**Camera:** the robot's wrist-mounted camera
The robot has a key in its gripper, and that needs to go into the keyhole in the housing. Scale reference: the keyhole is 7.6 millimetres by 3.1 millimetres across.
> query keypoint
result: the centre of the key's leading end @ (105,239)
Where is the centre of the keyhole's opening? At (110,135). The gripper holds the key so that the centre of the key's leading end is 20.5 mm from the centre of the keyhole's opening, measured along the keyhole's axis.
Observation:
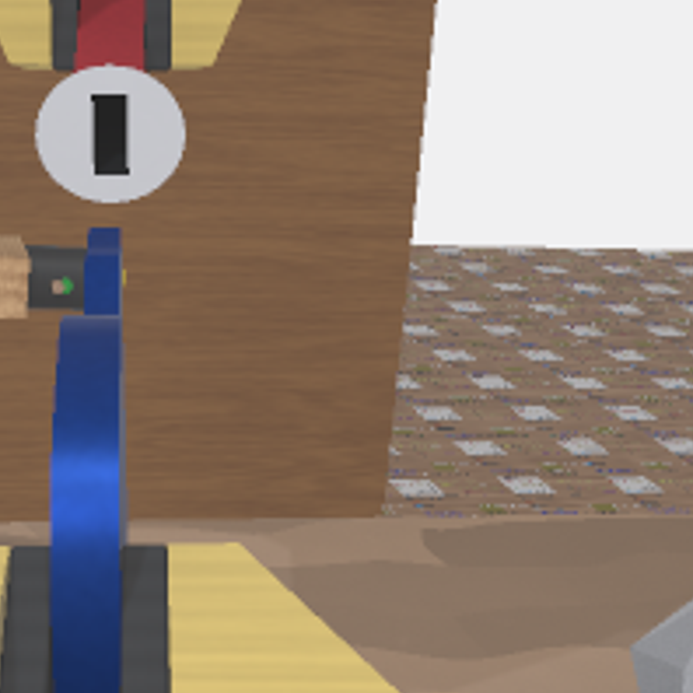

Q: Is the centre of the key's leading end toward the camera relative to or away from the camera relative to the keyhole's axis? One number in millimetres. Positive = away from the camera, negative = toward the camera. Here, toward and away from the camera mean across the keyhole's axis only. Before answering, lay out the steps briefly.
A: Tip at (105,239), keyhole at (110,135)
Gap along the axis ≈ 20.5 mm
Pushed straight in, it lands at (108,134)
Its miss has a component of 0.3 px toward the camera
Scale that way ≈ 10.48 px/mm
Offset = 0.3 / 10.48 = 0.0 mm
So: 0.0
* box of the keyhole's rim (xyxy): [91, 94, 128, 174]
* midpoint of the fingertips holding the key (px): (91,620)
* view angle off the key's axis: 27°
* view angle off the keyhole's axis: 24°
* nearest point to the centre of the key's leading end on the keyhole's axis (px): (107,240)
